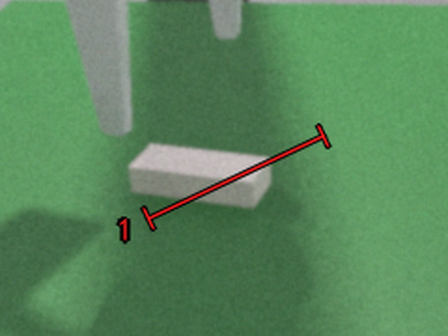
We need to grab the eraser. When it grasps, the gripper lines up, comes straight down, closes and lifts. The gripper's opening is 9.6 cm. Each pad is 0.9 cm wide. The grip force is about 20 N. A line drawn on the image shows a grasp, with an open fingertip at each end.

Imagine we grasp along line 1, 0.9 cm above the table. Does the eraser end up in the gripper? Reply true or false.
false
